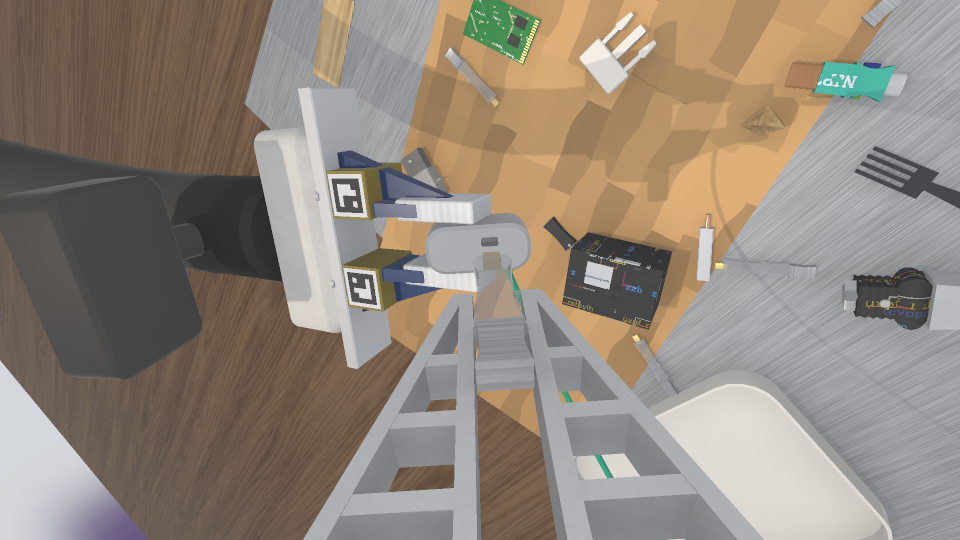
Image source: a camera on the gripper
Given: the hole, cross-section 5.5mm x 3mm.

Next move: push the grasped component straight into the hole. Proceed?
Yes. It's lined up and straight, so push it straight in.
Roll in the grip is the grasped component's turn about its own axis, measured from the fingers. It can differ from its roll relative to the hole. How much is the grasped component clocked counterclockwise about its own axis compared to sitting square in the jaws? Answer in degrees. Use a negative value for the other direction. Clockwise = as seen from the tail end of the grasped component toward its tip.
0
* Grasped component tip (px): [491, 255]
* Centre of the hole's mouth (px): [489, 241]
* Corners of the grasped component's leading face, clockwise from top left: [482, 252], [499, 250], [500, 259], [482, 260]
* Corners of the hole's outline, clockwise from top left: [480, 237], [497, 236], [498, 245], [481, 246]
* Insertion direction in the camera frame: [-0.01, -0.32, 0.95]
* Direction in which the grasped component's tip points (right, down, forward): [-0.01, -0.32, 0.95]
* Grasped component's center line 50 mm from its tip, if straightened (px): [500, 333]
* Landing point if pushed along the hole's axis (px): [489, 241]
